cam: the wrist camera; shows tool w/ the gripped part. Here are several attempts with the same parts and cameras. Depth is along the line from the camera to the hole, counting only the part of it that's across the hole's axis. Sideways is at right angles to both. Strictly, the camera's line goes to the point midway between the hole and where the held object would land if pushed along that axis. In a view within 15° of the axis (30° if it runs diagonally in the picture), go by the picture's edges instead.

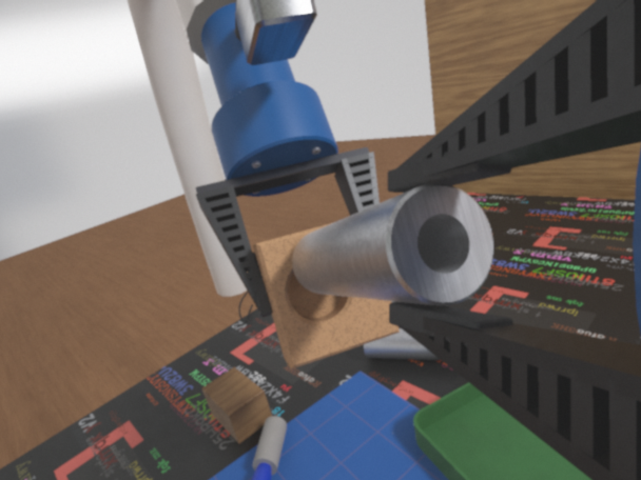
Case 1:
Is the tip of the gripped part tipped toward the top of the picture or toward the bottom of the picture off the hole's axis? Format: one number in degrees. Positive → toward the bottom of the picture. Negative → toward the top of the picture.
+3
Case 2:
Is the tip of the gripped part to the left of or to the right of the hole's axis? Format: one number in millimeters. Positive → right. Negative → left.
+1
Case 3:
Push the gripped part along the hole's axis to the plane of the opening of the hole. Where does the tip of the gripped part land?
(321, 261)
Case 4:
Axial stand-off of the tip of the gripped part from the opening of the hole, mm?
Hard to tell from nearly end-on: probably 0 to 13 mm. A side view would settle it.

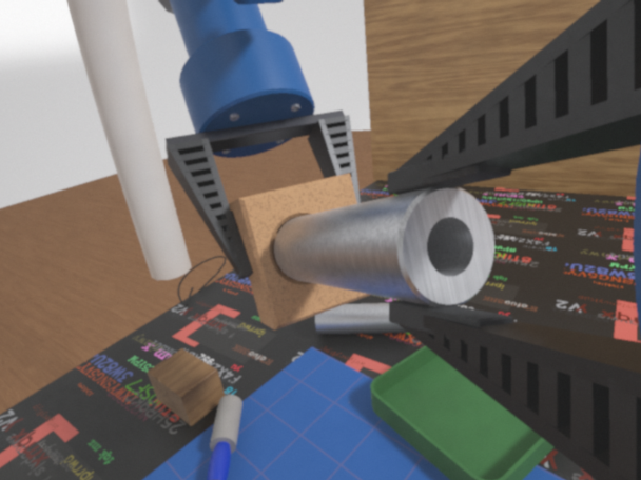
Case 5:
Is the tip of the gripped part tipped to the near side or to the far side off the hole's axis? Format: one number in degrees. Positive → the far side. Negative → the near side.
0
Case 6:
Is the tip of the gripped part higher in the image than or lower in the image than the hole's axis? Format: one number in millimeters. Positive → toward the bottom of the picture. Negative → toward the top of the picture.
0
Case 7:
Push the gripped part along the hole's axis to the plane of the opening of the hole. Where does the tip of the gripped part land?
(304, 248)
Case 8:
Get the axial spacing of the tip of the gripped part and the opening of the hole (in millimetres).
1 mm

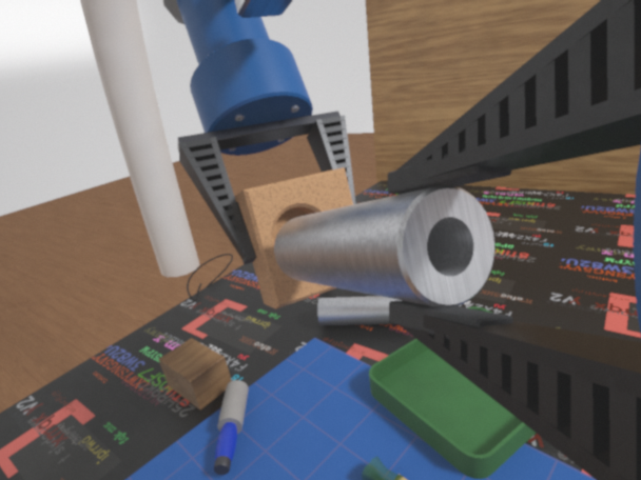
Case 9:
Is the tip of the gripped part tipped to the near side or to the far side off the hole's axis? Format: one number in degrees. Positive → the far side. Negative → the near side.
-1
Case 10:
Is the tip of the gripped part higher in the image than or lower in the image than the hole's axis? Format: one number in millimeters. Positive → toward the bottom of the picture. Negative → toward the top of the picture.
+7
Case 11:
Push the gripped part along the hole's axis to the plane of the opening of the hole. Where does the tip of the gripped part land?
(291, 249)
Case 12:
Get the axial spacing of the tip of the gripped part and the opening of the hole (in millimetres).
21 mm

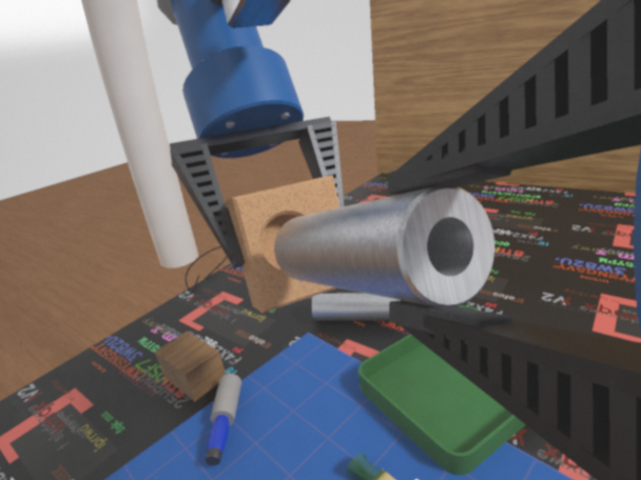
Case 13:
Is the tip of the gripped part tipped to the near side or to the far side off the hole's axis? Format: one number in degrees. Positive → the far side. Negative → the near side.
-1
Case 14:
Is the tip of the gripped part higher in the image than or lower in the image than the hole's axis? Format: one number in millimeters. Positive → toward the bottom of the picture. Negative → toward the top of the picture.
+3
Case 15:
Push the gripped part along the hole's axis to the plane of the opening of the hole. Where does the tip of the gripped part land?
(286, 247)
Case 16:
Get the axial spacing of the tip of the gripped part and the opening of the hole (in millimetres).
29 mm

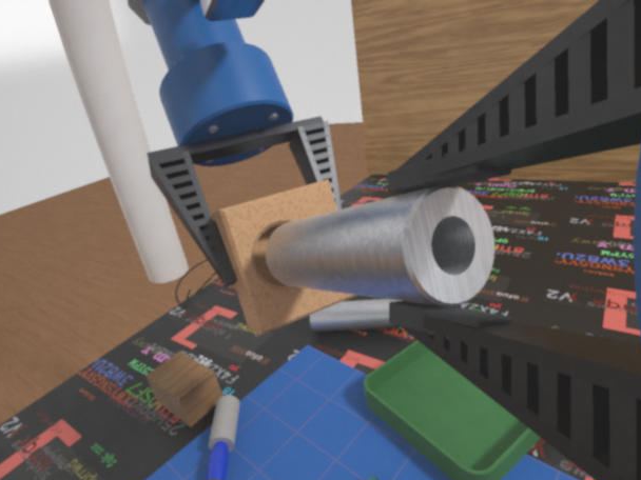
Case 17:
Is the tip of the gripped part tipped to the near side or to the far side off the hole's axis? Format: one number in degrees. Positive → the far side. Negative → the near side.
-3
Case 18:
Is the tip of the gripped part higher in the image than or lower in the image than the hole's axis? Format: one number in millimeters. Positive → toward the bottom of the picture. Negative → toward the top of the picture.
-1
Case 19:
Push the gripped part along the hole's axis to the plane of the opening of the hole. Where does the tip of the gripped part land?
(289, 254)
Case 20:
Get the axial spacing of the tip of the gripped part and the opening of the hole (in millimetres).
10 mm

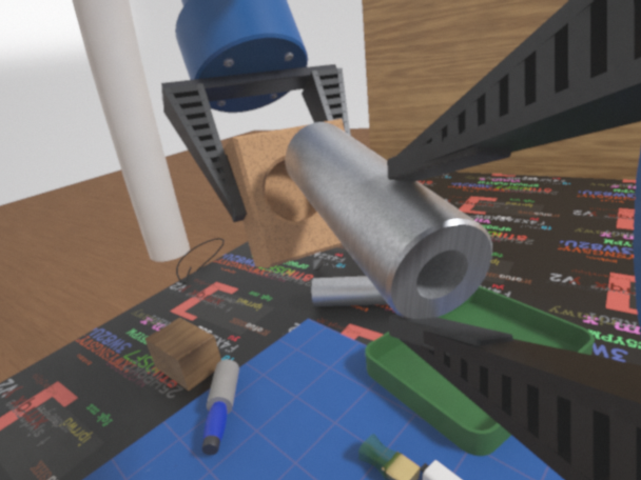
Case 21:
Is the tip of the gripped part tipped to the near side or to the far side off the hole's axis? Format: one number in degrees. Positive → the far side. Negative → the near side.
+16
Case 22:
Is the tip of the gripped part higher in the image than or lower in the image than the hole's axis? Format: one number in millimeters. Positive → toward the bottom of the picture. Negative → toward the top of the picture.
-10
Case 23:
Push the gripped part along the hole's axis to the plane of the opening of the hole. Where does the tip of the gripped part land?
(303, 164)
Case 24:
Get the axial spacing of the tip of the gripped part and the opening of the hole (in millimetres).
18 mm

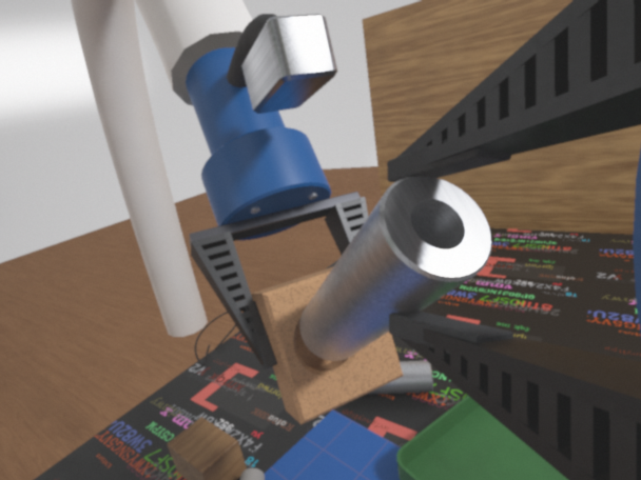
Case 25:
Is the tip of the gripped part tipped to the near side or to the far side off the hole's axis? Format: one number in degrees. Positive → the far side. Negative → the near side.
+12
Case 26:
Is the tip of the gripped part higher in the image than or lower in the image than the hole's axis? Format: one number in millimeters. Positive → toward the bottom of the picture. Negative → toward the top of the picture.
-6
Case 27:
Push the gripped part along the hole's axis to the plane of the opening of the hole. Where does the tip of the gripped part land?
(326, 326)
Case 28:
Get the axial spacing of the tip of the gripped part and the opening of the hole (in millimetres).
7 mm
